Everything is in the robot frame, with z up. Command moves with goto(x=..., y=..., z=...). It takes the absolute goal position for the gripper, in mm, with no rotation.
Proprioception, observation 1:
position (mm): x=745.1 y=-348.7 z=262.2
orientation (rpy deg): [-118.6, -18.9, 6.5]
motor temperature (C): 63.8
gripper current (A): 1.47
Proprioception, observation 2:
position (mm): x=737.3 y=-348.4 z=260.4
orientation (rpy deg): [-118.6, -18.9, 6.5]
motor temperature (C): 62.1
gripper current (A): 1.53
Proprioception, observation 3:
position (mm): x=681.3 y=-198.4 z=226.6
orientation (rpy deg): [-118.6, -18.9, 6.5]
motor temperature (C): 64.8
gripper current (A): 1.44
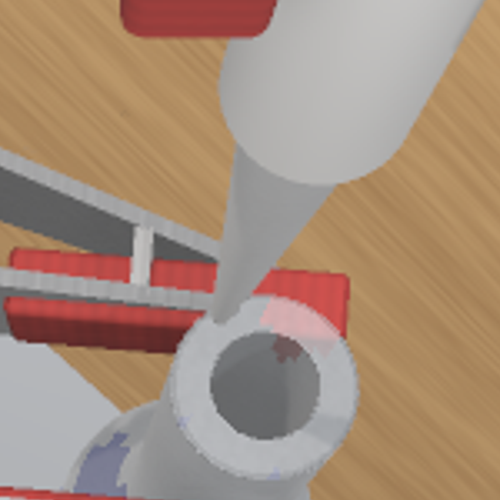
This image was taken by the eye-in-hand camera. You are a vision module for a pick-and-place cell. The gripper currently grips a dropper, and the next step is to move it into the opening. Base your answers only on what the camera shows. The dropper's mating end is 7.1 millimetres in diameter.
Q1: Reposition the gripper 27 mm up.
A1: goto(x=681.3, y=-198.4, z=253.6)
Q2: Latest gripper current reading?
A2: 1.44 A
